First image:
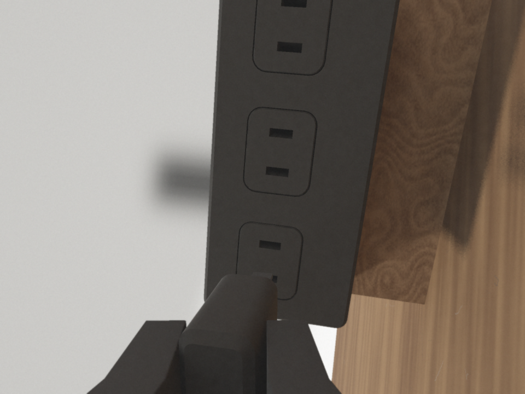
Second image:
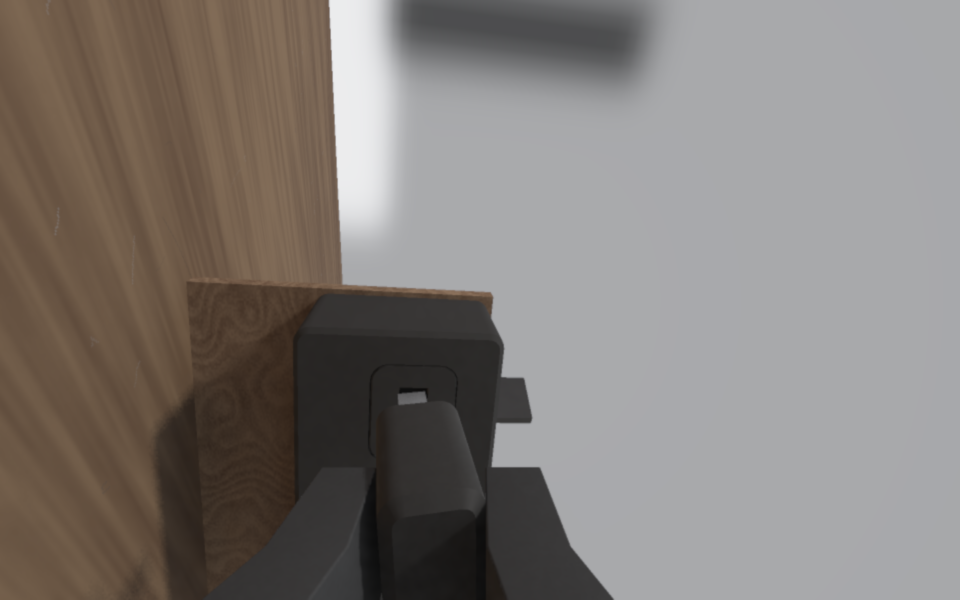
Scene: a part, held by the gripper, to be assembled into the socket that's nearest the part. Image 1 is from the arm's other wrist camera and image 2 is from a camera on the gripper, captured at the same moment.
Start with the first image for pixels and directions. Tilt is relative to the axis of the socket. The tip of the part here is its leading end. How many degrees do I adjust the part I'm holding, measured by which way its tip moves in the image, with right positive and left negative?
-4°
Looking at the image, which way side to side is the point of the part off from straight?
Right
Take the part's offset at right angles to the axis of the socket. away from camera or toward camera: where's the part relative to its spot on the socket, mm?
away from camera, 5 mm
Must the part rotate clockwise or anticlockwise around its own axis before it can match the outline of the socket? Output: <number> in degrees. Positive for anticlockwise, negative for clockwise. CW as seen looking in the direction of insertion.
-5
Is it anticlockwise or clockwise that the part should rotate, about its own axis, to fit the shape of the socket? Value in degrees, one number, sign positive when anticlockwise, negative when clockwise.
-5
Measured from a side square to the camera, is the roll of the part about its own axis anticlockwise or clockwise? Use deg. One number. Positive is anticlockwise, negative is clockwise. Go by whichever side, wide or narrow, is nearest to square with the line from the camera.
21
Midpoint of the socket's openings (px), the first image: (268, 261)
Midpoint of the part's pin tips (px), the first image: (263, 292)
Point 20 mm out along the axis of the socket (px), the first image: (260, 288)
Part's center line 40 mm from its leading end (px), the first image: (227, 374)
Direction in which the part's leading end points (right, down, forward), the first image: [0.21, -0.22, 0.95]
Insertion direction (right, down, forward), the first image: [0.14, -0.24, 0.96]
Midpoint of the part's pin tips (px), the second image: (412, 418)
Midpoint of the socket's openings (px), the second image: (412, 414)
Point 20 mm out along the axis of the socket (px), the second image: (412, 457)
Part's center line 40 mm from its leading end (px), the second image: (430, 542)
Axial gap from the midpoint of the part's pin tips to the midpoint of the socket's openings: 12 mm
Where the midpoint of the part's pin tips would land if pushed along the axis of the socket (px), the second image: (412, 395)
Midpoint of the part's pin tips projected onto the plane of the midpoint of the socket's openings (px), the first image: (267, 275)
